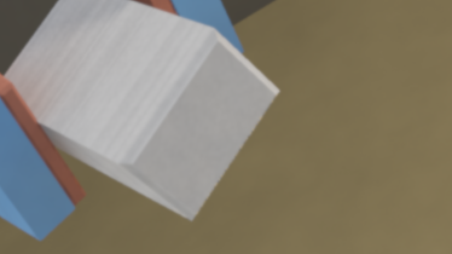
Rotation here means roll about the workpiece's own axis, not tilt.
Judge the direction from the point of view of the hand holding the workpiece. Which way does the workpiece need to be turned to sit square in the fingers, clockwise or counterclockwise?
Counterclockwise
